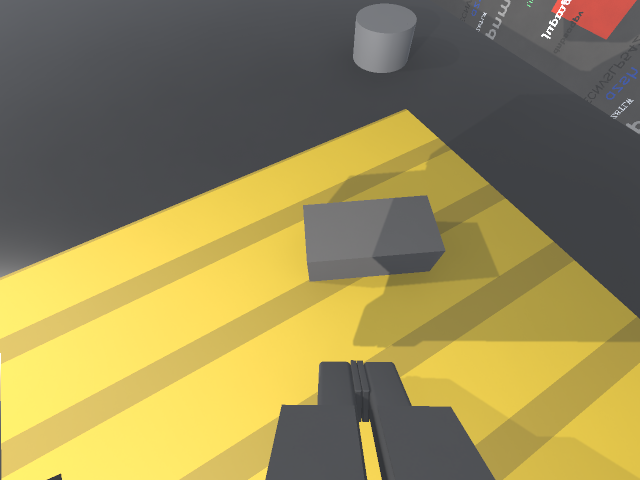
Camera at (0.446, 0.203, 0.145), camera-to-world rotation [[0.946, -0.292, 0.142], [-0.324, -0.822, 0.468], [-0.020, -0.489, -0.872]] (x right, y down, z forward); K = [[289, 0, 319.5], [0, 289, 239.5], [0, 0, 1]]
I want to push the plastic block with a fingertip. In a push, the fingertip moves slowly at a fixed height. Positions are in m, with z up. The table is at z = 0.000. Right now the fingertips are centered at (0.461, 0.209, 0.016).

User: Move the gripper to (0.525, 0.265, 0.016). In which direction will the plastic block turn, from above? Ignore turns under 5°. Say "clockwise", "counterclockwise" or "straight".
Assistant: counterclockwise
